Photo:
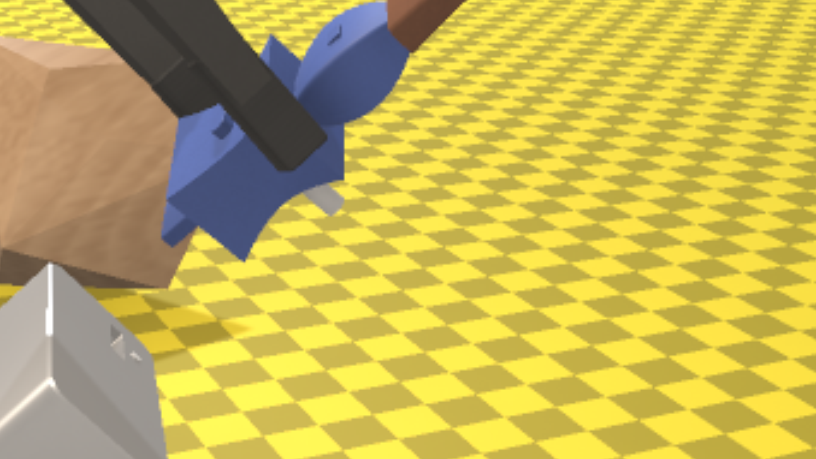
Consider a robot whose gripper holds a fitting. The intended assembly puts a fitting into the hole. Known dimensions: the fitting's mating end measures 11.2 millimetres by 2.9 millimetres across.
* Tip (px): [169, 225]
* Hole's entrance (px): [117, 341]
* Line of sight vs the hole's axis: 76°
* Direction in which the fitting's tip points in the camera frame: [-0.71, 0.54, 0.45]
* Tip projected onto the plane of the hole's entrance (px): [79, 307]
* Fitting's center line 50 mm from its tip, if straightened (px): [393, 22]

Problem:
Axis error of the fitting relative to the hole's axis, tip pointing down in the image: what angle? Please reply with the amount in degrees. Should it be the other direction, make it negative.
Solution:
-1

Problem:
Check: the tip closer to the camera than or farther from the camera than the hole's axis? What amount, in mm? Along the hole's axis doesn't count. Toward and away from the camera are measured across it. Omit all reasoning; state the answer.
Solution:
Closer, 3.3 mm

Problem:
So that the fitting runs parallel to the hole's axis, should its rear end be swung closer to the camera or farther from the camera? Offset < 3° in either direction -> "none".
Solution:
Farther

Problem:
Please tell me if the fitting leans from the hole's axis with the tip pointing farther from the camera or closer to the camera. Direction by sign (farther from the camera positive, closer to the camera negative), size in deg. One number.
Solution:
18

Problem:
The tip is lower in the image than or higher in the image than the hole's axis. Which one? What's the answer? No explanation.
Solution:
Higher

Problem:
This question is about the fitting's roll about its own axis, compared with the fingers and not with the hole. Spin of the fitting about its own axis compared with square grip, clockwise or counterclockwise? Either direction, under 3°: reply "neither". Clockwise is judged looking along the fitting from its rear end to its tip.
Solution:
Counterclockwise
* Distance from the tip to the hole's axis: 9.4 mm
